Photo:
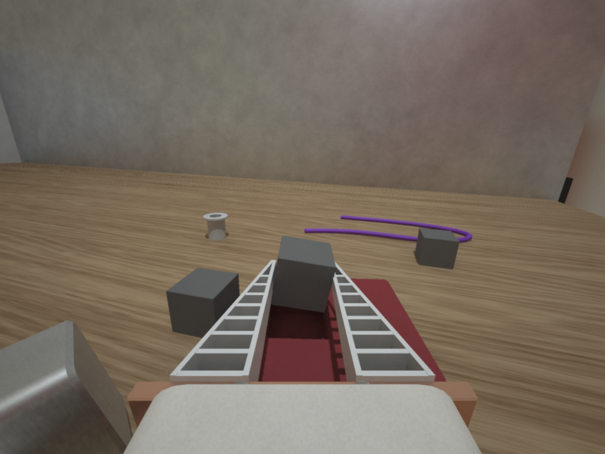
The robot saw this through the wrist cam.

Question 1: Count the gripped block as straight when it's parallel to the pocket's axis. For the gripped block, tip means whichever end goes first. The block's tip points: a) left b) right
a

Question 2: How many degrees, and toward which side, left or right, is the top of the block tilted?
9 degrees, right

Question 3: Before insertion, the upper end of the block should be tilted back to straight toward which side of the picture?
Left

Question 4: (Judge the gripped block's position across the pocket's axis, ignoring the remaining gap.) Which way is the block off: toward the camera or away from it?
Away from the camera, 5.1 mm.
